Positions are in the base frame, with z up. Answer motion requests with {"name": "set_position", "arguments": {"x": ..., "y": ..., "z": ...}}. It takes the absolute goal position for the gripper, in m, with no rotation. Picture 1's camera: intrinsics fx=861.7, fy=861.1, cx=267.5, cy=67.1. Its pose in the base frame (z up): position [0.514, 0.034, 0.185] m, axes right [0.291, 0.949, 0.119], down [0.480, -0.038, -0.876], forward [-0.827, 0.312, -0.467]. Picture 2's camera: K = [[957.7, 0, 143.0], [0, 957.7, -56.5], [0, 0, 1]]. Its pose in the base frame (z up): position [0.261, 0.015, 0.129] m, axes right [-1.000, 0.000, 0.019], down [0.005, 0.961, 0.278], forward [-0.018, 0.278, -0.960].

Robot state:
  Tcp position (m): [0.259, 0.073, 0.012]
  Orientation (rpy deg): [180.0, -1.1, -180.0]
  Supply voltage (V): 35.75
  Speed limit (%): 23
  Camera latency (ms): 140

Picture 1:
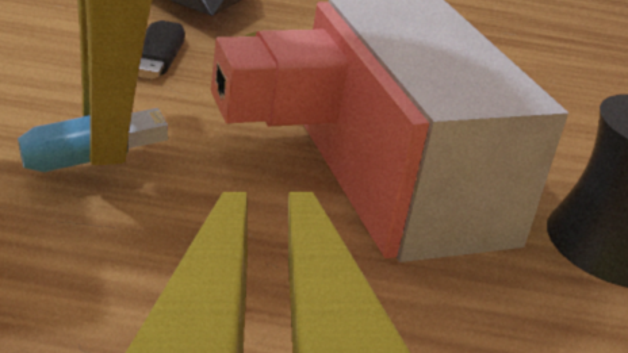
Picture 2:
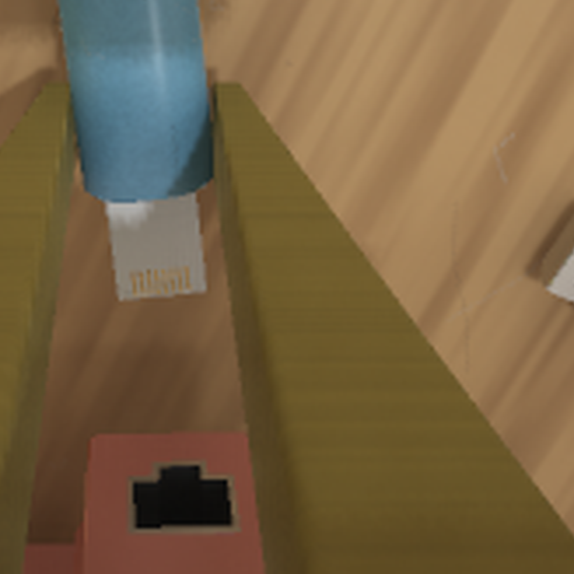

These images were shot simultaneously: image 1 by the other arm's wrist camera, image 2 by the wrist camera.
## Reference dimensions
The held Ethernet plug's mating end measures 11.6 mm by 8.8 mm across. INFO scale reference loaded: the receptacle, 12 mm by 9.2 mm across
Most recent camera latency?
140 ms
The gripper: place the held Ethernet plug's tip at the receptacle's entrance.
{"name": "set_position", "arguments": {"x": 0.257, "y": 0.093, "z": 0.028}}
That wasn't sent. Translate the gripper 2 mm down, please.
{"name": "set_position", "arguments": {"x": 0.259, "y": 0.073, "z": 0.010}}
